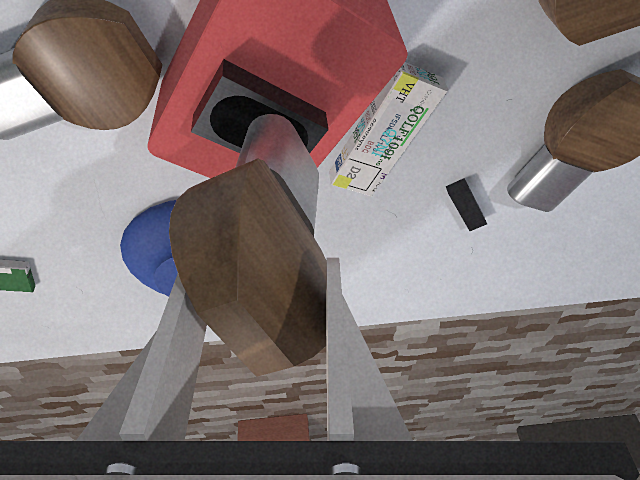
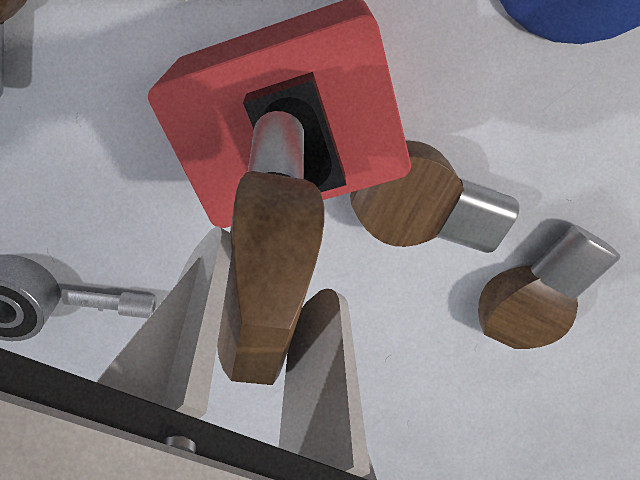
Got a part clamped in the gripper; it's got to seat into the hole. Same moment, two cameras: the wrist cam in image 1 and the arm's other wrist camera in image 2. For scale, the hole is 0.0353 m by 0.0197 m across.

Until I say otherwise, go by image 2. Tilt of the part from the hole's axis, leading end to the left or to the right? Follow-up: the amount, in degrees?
left, 2°
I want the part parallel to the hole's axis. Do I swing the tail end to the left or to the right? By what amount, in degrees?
left, 2°
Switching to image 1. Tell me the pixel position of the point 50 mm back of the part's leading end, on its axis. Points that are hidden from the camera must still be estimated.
[264, 258]
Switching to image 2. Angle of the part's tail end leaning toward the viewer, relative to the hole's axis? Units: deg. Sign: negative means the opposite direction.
-12
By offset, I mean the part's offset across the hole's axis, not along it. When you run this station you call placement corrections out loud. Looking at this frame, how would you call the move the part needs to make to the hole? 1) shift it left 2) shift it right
2
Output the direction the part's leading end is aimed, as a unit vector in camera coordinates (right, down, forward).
[-0.02, -0.71, 0.70]
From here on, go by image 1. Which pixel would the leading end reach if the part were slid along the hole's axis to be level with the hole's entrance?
[283, 127]
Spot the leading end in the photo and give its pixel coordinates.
[284, 154]
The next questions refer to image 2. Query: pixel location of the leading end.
[275, 151]
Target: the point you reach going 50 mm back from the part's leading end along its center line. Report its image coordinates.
[265, 267]
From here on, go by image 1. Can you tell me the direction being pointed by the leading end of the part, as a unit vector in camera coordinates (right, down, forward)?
[0.05, -0.64, 0.76]
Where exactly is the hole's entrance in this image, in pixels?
[260, 130]
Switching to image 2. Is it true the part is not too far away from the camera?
Yes
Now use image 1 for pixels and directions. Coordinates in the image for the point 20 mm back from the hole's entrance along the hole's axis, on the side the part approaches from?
[260, 169]
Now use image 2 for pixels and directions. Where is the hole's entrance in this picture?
[297, 146]
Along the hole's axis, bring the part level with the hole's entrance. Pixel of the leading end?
[277, 134]
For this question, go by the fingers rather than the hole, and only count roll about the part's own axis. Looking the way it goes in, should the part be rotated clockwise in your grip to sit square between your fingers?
Yes
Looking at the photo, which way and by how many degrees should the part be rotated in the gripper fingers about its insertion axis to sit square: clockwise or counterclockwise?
clockwise, 26°
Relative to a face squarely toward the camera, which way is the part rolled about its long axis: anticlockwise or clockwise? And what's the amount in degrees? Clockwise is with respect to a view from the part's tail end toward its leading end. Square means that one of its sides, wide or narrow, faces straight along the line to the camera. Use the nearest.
clockwise, 5°
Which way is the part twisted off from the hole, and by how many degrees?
Clockwise, 30°
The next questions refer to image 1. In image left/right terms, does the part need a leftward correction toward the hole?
Yes
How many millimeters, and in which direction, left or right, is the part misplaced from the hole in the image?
7.7 mm, right
